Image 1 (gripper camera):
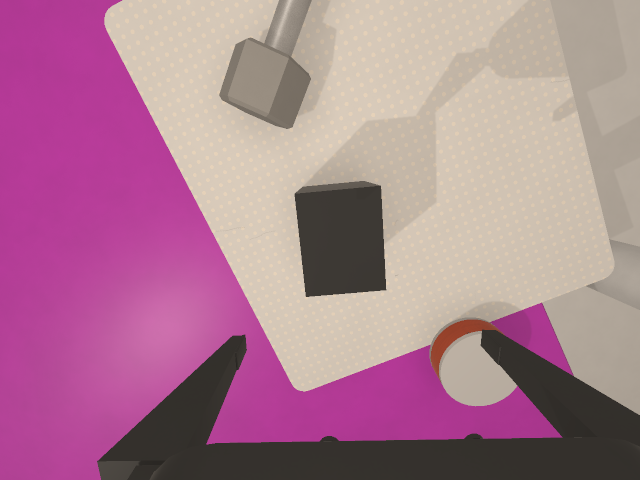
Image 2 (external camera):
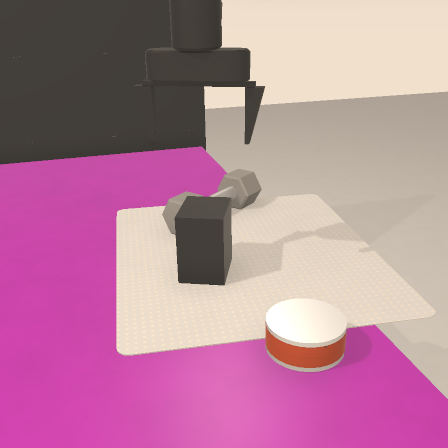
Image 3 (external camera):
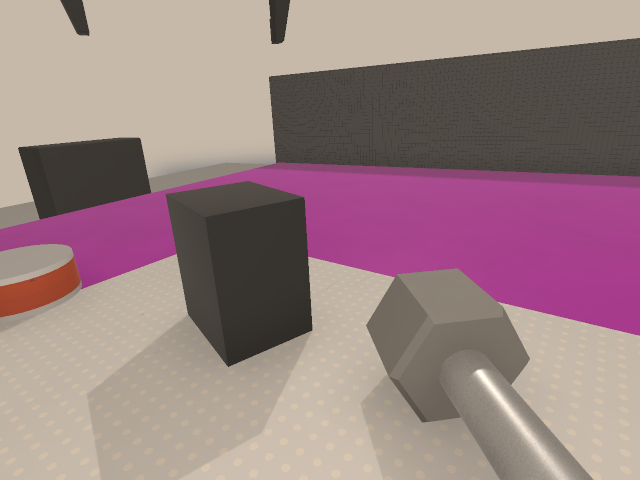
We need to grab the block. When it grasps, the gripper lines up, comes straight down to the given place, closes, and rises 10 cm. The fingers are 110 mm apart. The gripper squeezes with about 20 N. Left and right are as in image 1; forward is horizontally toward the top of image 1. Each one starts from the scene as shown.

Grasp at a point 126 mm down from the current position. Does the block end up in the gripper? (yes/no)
yes

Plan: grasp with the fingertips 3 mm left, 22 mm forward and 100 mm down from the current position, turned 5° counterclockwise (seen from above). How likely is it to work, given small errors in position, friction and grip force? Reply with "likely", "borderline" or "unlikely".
likely

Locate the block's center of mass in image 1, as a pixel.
(338, 231)
